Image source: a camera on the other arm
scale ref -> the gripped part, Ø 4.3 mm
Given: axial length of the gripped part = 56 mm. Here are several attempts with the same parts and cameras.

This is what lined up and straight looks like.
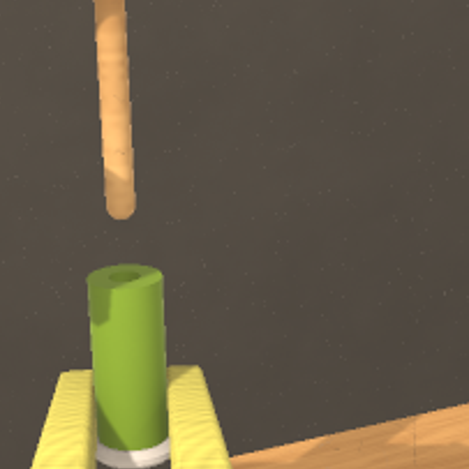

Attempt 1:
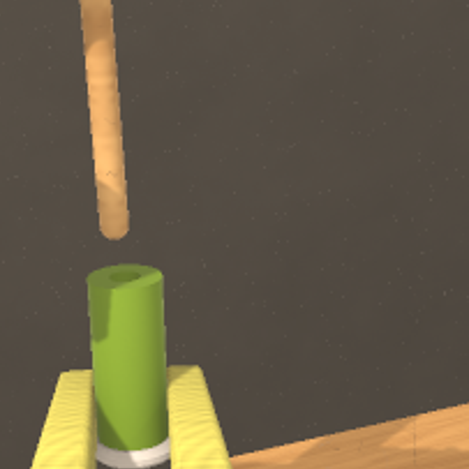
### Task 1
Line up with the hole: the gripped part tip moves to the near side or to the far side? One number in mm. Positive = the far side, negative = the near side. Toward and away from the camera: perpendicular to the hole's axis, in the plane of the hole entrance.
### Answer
0.5
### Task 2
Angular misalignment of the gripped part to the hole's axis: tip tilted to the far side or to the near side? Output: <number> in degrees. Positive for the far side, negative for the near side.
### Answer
2
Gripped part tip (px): (115, 238)
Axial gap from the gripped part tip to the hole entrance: 6.3 mm
